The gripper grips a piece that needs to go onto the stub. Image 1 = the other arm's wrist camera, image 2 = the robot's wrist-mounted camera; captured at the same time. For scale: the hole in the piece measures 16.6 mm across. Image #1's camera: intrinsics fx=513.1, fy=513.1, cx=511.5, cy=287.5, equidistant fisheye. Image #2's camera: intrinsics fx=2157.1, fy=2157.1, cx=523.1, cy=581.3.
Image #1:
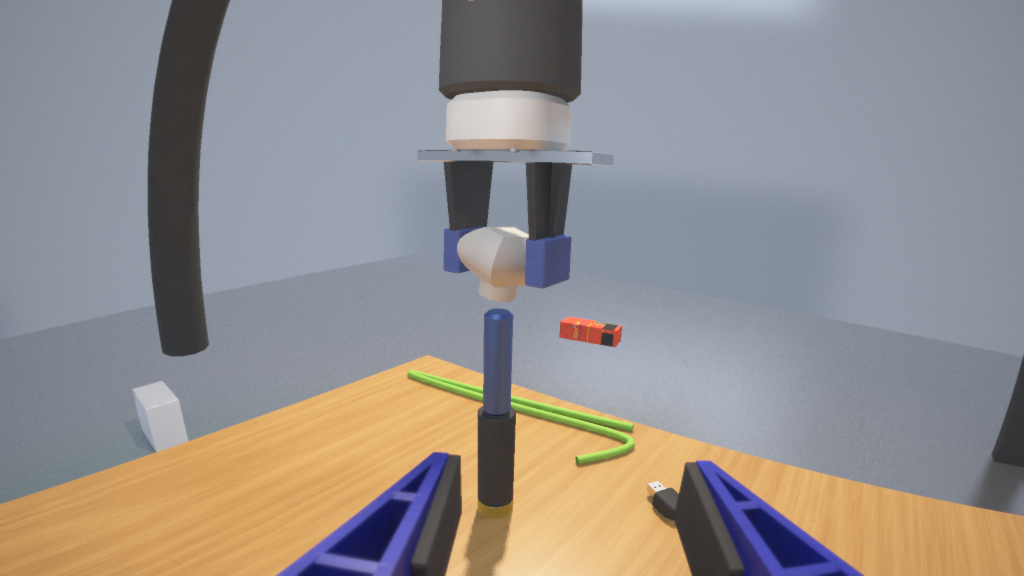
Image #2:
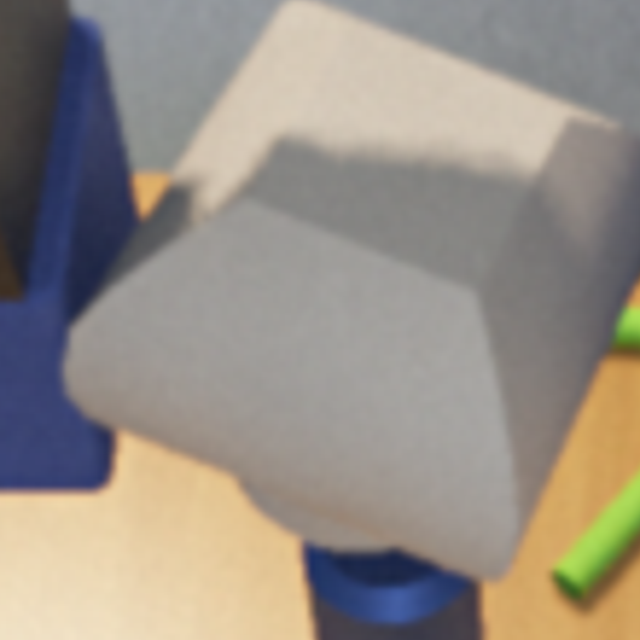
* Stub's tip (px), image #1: x=498, y=311
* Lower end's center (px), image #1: x=496, y=294
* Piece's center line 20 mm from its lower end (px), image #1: x=504, y=258
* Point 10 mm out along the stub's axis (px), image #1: x=499, y=292
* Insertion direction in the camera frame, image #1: [-0.03, 0.97, 0.24]
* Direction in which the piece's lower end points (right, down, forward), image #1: [-0.19, 0.92, 0.33]
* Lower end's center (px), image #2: x=347, y=451
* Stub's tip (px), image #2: x=389, y=531
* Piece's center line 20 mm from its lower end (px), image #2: x=381, y=291
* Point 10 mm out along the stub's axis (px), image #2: x=383, y=460
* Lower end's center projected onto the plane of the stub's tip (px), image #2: x=353, y=507
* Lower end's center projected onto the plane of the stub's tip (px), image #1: x=496, y=309
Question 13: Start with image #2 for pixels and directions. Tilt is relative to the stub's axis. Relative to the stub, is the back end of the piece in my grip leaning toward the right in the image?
Yes
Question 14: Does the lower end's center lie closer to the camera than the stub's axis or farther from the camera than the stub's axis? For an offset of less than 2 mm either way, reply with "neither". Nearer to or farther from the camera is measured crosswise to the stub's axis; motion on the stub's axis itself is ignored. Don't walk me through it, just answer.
Farther
